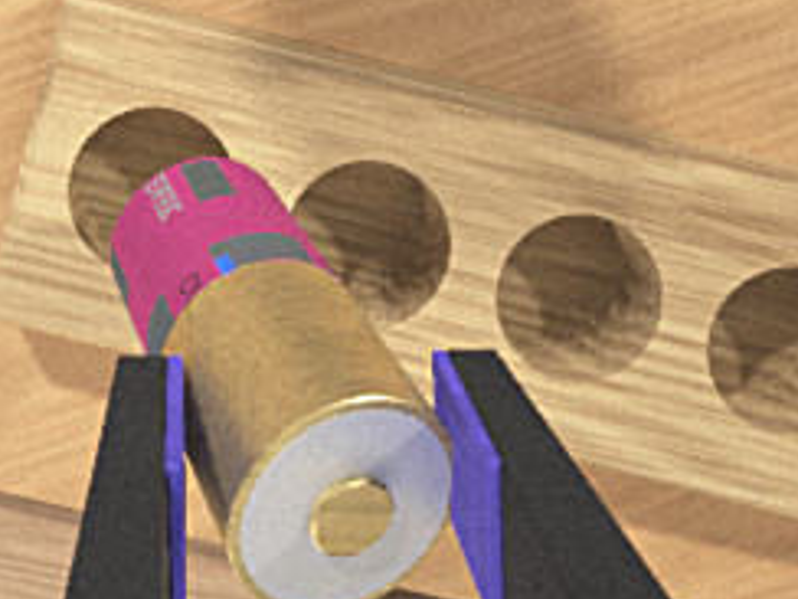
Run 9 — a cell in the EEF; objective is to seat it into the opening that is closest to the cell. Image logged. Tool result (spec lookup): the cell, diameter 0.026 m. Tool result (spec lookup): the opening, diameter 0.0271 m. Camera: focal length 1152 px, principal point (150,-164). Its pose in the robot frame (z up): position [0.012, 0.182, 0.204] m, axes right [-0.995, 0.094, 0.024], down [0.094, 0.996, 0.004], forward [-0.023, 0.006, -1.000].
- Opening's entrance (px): (152,191)
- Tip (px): (197,239)
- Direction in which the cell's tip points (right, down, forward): [-0.27, -0.23, 0.94]
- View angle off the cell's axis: 37.0°
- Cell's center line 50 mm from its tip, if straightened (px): (230,418)
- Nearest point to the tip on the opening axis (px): (156,233)
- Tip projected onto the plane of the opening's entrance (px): (190,197)
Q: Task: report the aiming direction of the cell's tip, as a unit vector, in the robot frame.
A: [0.22, -0.24, -0.94]
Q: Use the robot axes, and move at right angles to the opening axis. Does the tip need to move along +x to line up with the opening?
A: Yes
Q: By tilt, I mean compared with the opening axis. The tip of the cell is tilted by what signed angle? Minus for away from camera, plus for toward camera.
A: +15.0°
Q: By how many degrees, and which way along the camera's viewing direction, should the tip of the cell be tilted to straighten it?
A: 15.0° away from the camera
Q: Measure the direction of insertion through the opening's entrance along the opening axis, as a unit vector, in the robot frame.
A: [0.00, 0.00, -1.00]
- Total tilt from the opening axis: 19.4°
